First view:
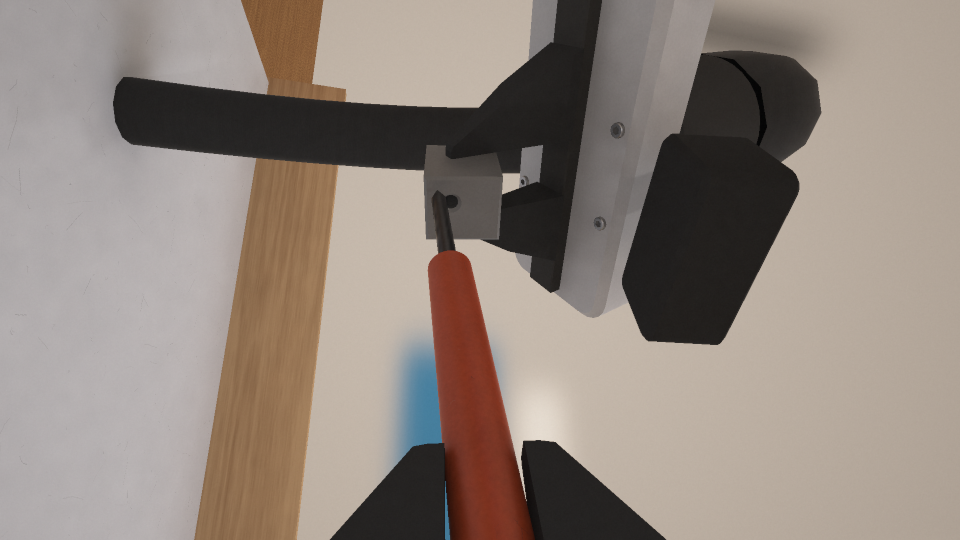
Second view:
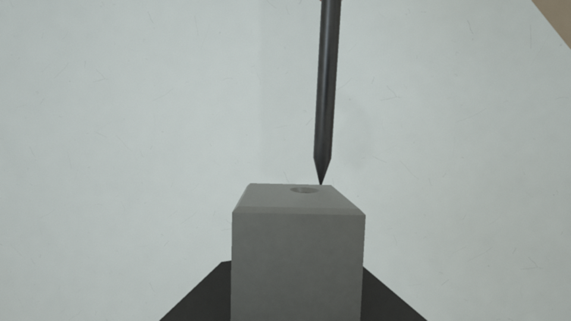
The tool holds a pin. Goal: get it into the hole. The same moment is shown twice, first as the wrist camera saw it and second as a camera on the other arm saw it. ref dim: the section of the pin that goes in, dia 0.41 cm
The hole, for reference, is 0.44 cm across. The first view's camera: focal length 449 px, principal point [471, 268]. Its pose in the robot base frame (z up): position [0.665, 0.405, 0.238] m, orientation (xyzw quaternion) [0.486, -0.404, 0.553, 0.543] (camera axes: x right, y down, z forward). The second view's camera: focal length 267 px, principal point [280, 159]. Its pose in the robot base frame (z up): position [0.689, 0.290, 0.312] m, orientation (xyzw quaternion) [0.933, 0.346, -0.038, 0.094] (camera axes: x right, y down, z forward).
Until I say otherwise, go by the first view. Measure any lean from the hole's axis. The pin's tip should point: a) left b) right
b
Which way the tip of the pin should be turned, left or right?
It should be turned to the right.
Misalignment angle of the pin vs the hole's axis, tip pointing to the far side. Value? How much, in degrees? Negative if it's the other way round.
0
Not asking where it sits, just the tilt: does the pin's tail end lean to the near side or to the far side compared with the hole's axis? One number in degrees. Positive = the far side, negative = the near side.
0
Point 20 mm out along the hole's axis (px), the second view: [307, 93]
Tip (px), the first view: [437, 191]
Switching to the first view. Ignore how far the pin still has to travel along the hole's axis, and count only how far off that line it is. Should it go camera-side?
No.
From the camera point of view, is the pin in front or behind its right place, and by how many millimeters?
In front, 4.0 mm
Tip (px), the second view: [320, 184]
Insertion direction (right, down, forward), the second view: [-0.03, 1.00, 0.08]
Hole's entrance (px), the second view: [304, 190]
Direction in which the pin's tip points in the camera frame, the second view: [-0.03, 0.99, 0.16]
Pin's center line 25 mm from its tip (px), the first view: [444, 233]
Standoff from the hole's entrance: 0.6 mm
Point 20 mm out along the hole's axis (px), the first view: [451, 236]
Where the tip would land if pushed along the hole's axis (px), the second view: [320, 187]
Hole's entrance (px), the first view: [450, 203]
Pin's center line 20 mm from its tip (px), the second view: [325, 93]
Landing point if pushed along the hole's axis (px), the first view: [437, 190]
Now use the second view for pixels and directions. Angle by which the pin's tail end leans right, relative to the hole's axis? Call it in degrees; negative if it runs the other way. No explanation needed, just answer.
1
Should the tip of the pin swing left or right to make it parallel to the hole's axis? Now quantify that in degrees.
1° right
